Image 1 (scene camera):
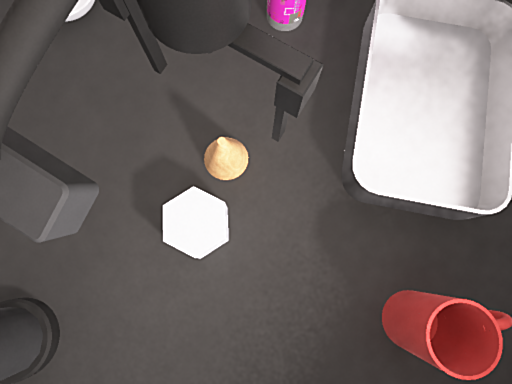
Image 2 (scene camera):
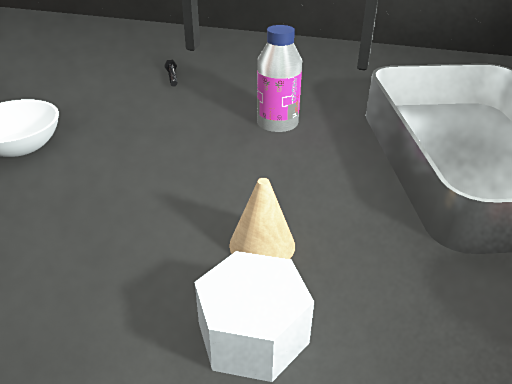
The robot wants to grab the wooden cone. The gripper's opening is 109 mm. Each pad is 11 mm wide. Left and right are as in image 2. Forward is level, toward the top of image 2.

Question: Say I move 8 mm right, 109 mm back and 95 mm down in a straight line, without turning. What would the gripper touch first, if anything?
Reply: Nothing
